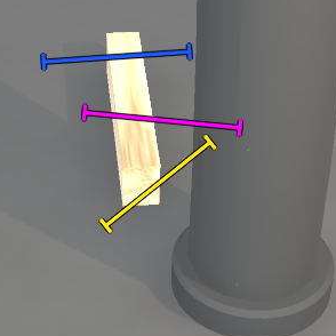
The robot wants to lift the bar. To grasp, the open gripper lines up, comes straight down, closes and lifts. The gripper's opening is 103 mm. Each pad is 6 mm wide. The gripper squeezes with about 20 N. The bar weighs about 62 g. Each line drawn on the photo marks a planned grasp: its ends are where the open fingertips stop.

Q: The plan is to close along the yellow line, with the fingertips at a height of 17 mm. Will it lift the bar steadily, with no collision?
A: No.
